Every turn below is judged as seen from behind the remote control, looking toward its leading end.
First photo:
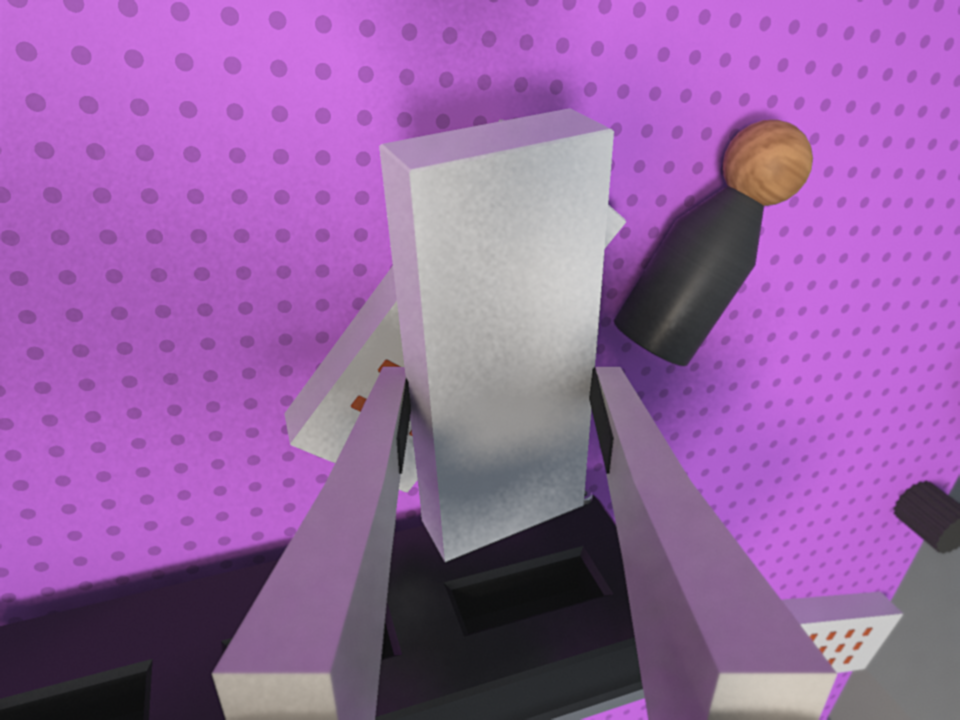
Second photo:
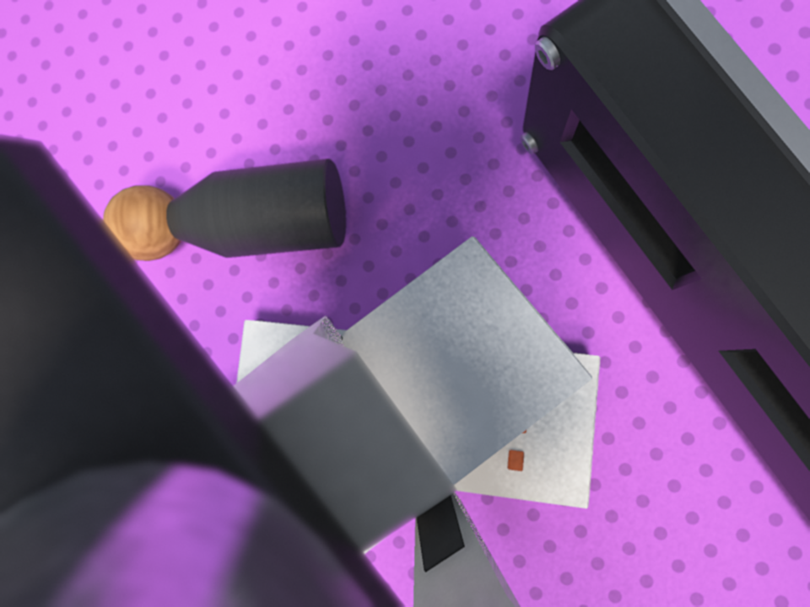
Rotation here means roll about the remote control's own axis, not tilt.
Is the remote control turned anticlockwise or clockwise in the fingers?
Anticlockwise
